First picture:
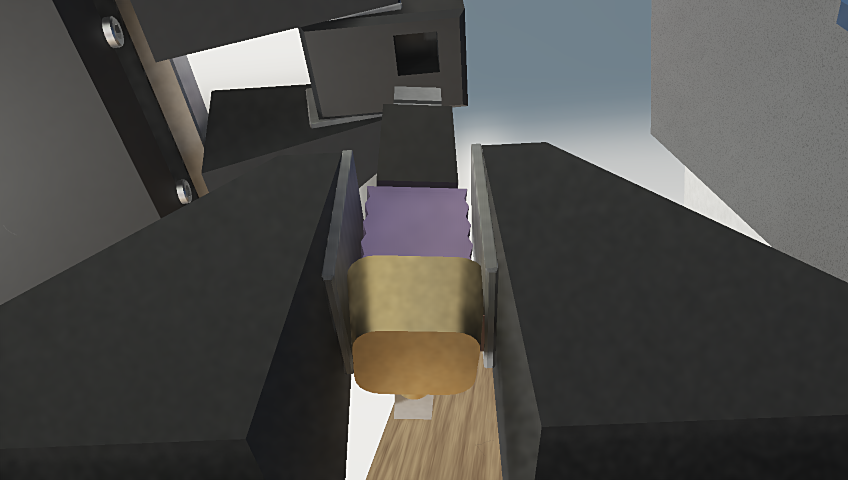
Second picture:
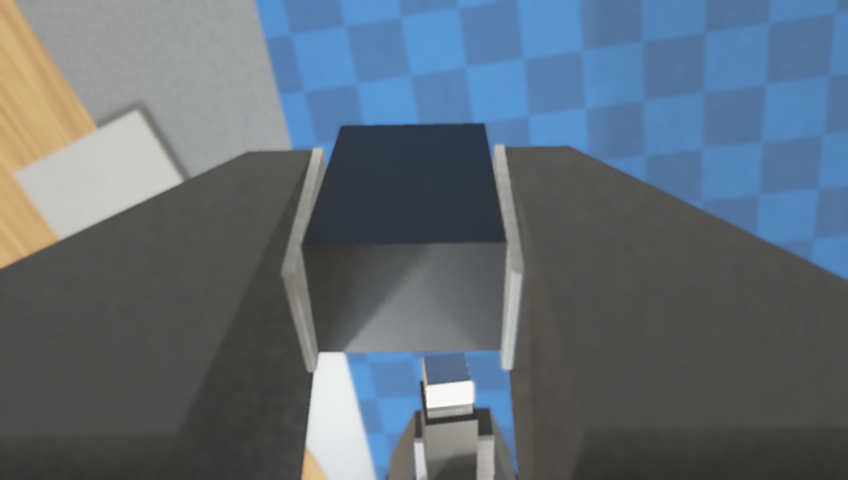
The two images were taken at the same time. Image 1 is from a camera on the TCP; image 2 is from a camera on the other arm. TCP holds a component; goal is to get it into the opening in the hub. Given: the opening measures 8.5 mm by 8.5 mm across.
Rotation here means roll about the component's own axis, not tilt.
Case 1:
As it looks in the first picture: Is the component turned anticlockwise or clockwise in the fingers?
clockwise

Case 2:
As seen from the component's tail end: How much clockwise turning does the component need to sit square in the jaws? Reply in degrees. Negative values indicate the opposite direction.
-5

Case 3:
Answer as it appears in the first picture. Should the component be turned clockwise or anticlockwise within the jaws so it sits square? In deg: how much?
anticlockwise, 5°

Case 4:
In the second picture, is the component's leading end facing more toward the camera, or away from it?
toward
